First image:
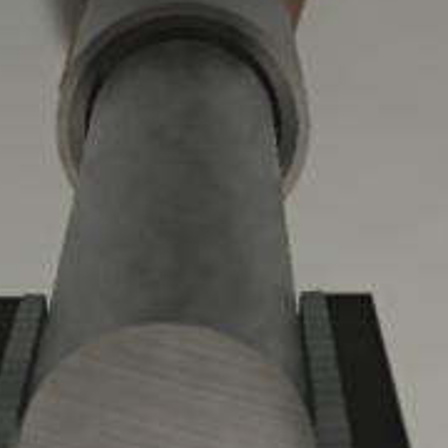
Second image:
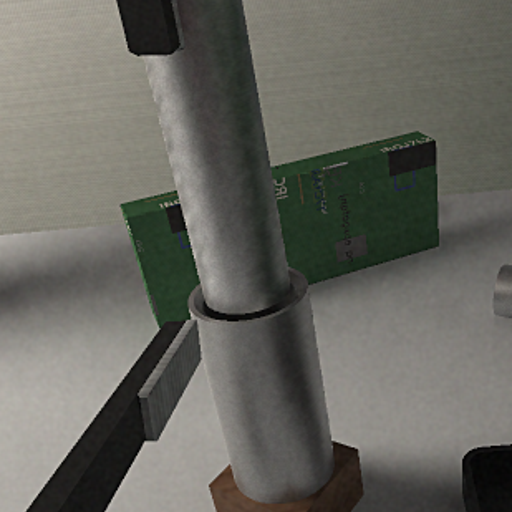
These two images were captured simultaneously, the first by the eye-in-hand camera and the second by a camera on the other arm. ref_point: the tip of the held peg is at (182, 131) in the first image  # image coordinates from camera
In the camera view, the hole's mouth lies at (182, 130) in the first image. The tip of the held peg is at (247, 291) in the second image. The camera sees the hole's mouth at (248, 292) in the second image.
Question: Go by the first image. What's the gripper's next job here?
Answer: It's lined up and straight, so guide it straight in.
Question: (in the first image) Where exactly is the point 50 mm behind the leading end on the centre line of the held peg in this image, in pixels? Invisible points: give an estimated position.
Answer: (175, 273)
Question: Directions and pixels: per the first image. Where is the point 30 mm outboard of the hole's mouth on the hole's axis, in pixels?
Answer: (179, 207)
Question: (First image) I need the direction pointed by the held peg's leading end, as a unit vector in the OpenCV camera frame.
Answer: [0.03, -0.44, 0.90]
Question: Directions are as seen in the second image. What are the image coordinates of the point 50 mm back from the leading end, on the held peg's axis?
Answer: (207, 99)
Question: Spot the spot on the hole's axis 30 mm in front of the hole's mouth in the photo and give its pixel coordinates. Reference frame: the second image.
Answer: (225, 184)
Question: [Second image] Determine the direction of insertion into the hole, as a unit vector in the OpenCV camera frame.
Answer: [0.10, 0.81, 0.58]
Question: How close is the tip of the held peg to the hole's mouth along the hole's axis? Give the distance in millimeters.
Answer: 0 mm
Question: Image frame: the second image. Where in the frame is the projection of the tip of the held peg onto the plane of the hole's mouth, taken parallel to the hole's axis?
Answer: (248, 292)
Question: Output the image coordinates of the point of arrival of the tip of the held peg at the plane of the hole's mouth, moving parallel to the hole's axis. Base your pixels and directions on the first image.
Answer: (182, 131)
